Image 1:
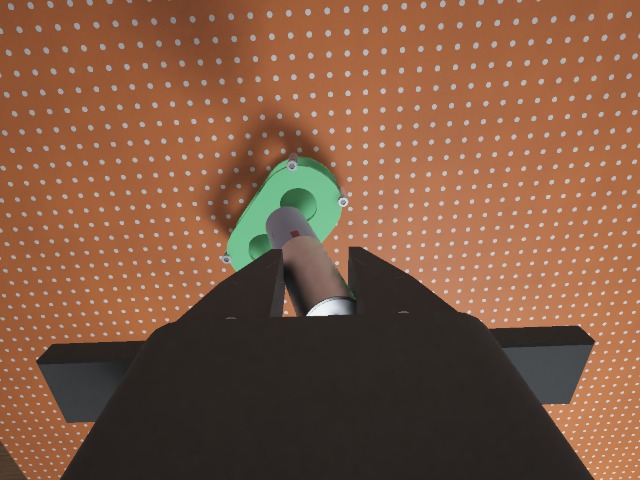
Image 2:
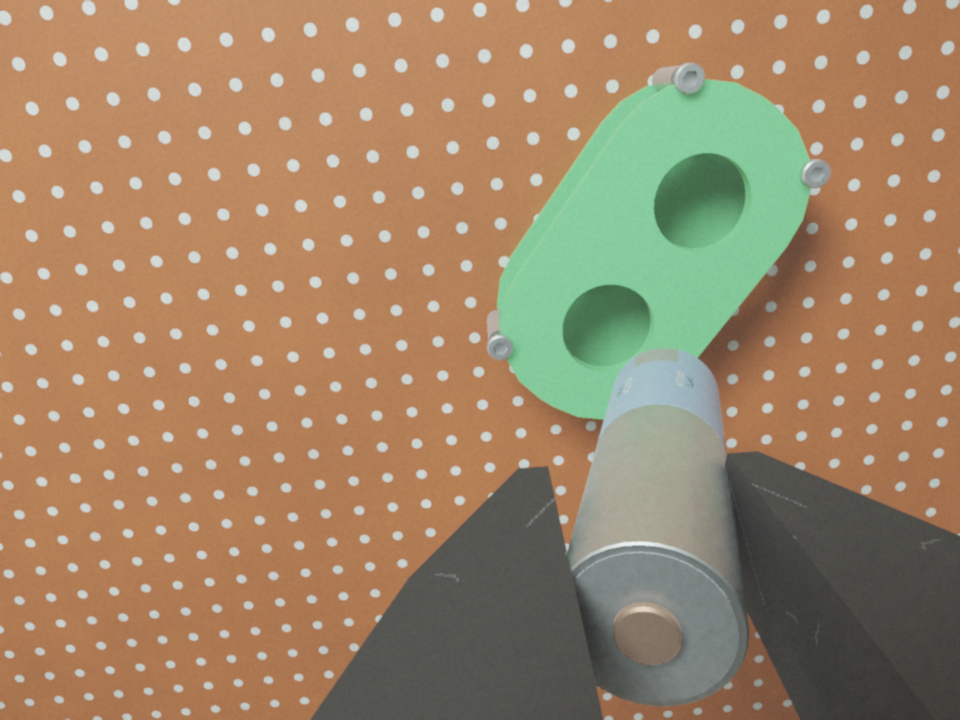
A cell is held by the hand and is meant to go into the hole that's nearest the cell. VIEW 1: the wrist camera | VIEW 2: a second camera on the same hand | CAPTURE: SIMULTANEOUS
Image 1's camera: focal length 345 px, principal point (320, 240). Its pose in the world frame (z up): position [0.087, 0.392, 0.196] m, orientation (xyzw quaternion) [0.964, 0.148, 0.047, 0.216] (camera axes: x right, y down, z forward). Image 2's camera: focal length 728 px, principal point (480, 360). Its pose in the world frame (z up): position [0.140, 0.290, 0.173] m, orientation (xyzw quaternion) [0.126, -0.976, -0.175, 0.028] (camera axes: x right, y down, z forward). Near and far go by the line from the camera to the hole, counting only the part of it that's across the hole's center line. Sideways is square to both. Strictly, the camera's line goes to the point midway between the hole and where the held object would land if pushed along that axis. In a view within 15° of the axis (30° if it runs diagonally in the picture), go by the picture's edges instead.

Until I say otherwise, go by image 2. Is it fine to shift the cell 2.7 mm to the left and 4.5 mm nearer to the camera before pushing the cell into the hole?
No. Tilt the cell's back end 12° to the right and 11° further from the camera, pivoting on its leading end. Then make that move, and slide it straight in.

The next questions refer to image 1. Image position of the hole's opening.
(298, 206)

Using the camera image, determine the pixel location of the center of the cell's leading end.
(285, 225)

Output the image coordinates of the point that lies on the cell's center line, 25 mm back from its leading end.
(299, 253)

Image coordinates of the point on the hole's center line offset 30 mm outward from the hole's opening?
(296, 228)

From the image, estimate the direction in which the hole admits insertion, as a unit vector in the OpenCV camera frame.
[-0.03, -0.43, 0.90]

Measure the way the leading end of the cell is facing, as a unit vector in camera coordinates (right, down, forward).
[-0.29, -0.47, 0.84]

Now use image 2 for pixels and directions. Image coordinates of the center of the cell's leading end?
(664, 397)

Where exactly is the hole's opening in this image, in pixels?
(608, 329)

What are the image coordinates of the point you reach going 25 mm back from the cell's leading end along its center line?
(660, 455)

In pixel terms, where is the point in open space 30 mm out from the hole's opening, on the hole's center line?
(637, 381)

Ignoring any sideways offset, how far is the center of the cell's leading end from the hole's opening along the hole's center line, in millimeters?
31.7 mm

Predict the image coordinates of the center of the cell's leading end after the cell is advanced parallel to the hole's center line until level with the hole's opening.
(628, 339)

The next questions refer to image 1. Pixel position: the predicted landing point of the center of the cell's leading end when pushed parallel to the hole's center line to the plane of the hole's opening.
(289, 201)

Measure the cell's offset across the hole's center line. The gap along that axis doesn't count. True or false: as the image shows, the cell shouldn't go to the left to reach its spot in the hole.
True
